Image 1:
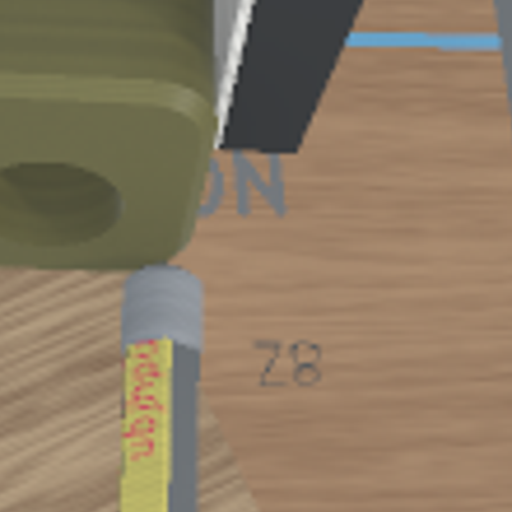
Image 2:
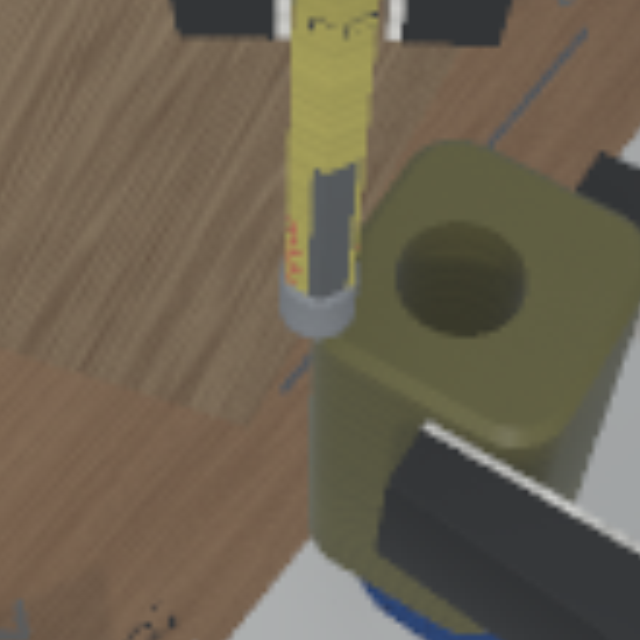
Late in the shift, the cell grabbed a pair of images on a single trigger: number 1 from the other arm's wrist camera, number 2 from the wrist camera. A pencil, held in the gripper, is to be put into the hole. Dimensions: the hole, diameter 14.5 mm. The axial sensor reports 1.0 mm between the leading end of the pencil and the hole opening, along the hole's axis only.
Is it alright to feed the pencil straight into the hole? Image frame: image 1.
No. Move the pencil 11.5 mm left and 11.7 mm towards the camera. Then slide it straight in.
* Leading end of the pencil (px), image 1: (163, 279)
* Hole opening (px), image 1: (46, 206)
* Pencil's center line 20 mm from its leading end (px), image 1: (158, 462)
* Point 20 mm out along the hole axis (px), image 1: (38, 397)
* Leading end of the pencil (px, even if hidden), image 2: (317, 310)
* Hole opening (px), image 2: (461, 278)
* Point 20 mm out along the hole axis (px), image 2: (477, 178)
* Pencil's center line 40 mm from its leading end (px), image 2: (331, 81)
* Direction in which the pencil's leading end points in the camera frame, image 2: [-0.05, 0.57, 0.82]
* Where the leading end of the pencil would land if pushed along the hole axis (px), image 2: (317, 315)
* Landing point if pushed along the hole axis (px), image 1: (162, 270)

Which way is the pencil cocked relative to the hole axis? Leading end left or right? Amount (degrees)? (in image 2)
Left, 1°

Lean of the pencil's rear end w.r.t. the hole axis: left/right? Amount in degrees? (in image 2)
Right, 1°

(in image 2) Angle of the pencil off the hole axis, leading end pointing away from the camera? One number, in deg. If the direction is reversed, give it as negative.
-2

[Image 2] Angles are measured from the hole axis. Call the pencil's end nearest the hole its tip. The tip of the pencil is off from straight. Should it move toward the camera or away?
away
